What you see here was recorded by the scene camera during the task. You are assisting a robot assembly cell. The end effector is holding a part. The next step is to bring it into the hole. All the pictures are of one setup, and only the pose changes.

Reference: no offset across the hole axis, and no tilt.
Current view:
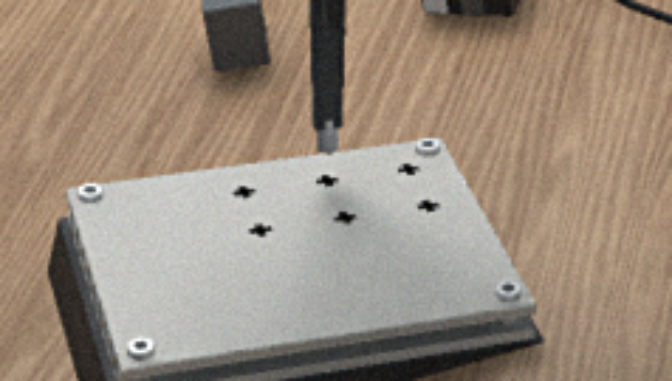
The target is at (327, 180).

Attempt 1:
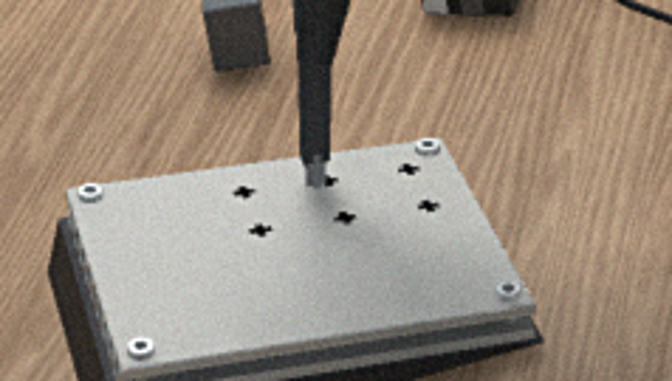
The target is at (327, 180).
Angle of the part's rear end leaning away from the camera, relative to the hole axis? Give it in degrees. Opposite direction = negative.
0

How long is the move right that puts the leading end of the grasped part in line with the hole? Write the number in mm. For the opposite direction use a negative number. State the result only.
3
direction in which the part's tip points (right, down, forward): [-0.04, 0.84, 0.54]

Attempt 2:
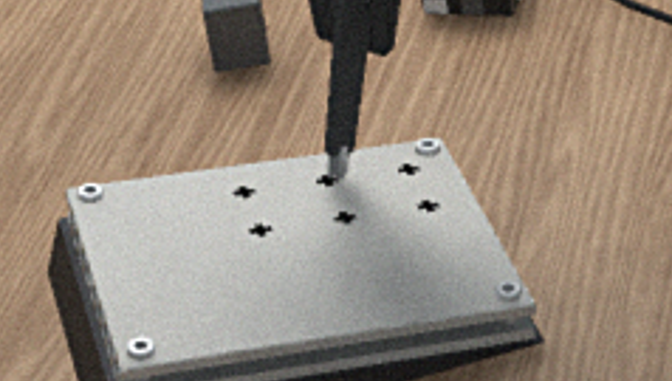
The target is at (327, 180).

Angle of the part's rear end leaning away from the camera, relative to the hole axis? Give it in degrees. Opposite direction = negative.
-2

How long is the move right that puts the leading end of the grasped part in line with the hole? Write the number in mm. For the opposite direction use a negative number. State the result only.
-2
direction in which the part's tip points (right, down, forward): [-0.13, 0.82, 0.56]

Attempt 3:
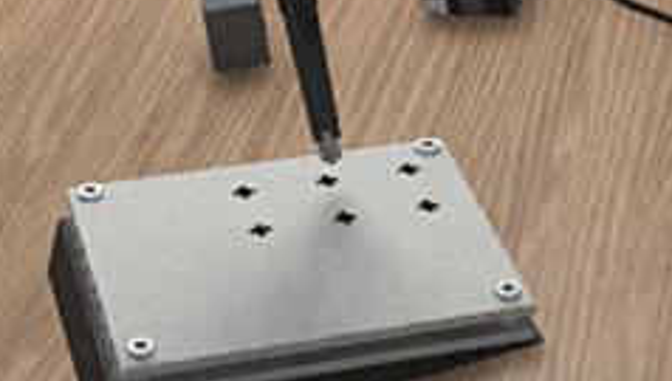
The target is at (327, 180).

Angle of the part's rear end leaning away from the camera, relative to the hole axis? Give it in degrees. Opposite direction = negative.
-4

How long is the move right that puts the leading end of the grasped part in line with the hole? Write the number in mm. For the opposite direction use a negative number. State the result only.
-1
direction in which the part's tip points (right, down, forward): [0.13, 0.79, 0.60]

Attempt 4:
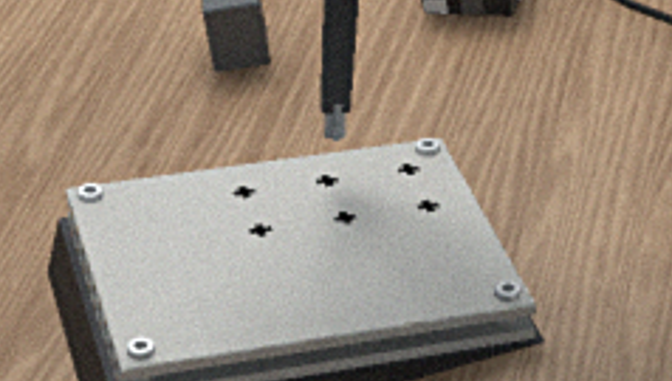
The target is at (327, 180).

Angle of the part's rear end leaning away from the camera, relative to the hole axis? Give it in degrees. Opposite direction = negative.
8

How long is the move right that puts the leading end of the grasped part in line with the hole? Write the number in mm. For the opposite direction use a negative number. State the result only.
-2
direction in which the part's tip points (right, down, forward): [-0.08, 0.91, 0.42]

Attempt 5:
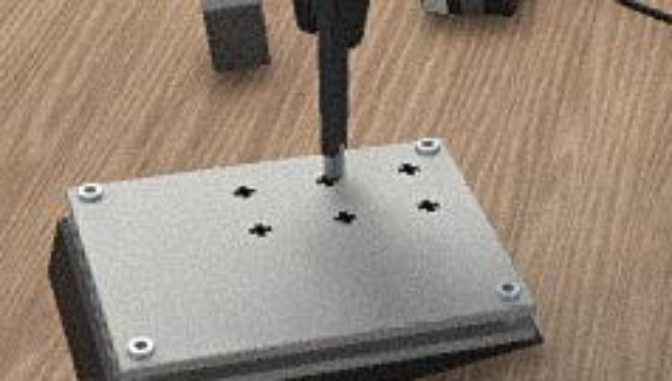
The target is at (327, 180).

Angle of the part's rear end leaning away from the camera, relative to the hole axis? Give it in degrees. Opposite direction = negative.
3

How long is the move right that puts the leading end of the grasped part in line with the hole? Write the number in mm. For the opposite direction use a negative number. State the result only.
-2
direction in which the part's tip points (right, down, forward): [-0.03, 0.87, 0.49]

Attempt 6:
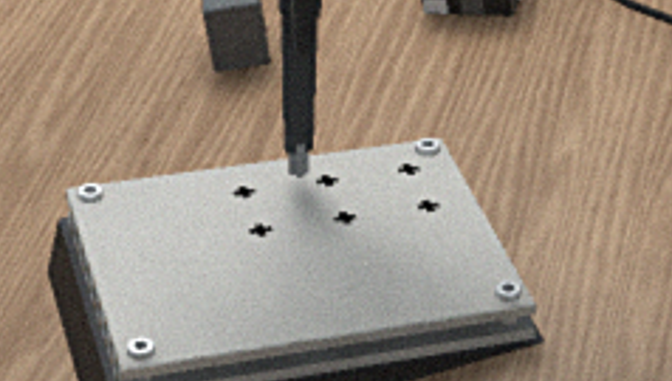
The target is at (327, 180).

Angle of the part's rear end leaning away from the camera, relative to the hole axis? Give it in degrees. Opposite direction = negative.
-2

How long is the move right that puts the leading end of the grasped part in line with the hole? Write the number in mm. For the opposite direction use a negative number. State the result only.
8
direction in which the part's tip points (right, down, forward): [-0.06, 0.82, 0.57]

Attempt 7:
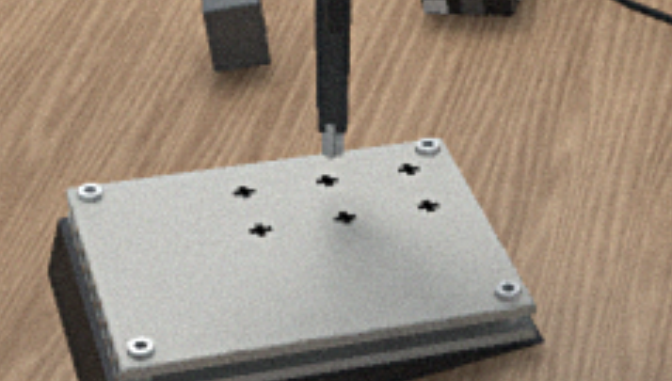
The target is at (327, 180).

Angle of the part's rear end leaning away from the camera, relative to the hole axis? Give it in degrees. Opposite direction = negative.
0

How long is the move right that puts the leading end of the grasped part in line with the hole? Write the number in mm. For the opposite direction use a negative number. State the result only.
-1
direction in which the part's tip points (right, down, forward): [-0.04, 0.84, 0.54]
